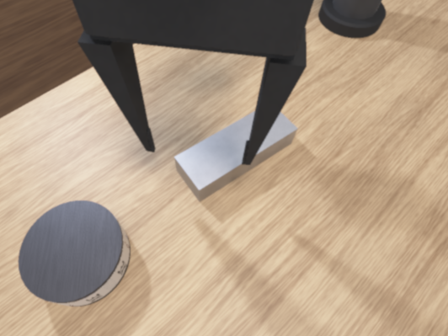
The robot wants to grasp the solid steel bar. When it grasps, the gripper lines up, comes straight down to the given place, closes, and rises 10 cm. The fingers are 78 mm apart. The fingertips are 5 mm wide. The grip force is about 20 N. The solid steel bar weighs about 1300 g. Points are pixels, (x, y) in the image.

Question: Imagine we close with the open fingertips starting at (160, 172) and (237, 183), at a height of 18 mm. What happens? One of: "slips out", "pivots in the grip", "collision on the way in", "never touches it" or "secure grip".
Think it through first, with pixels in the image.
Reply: Way in: clear.
The fingers overlap it by 11 mm from their tips.
They meet a corner or a slope.
That's too steep for friction to hold.
Answer: slips out
